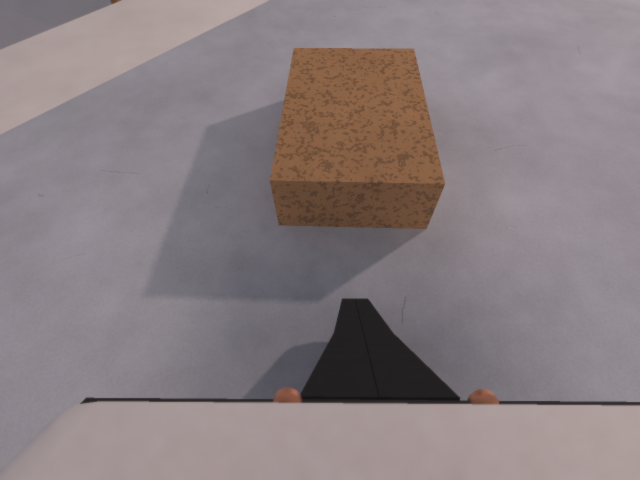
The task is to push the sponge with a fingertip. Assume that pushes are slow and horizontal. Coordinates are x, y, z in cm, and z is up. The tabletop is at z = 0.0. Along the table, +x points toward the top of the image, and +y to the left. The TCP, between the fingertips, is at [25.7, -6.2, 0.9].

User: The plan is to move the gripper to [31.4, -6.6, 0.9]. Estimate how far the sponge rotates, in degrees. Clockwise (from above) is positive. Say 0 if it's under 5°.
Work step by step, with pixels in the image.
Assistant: The push goes from [354, 306] to [354, 190].
In the image, it goes mostly up.
The center of mass is at [352, 128]. Projected to the push's height, it's at [352, 137].
The push's line passes through the center of mass.
Pushing up, through the center of mass, slides it with almost no turn.
Answer: 0
